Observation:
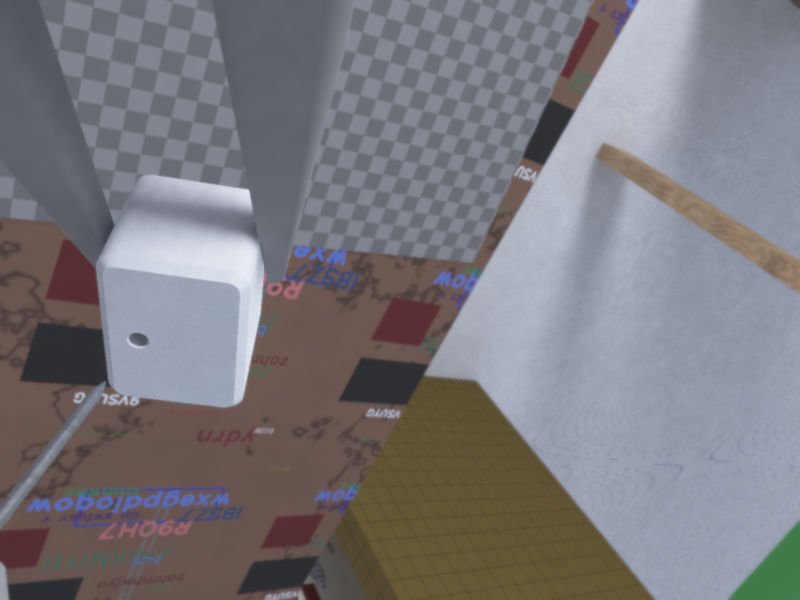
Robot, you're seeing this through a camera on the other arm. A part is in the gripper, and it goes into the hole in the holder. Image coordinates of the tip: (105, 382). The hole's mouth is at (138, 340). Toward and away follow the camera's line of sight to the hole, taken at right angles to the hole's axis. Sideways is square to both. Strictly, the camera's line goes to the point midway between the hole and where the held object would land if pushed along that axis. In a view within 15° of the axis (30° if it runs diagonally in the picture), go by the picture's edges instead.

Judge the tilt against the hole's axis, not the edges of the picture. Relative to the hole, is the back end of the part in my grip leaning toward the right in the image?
No
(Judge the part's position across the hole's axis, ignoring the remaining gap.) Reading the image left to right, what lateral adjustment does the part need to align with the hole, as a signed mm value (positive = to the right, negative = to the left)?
+2.3 mm
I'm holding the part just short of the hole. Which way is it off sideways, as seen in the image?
Left.
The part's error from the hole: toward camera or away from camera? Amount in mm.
Away from camera, 4.3 mm.
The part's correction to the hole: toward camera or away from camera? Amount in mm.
Toward camera, 4.3 mm.
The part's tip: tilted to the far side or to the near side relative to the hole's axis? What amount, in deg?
1° to the far side
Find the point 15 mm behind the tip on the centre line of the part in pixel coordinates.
(47, 456)
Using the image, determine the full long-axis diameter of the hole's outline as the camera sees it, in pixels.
20
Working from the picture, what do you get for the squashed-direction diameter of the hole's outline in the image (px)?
13
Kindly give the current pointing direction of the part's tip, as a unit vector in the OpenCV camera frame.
[0.18, -0.56, 0.81]
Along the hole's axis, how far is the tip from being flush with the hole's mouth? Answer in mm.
5.8 mm
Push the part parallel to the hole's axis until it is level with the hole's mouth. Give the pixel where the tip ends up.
(116, 353)
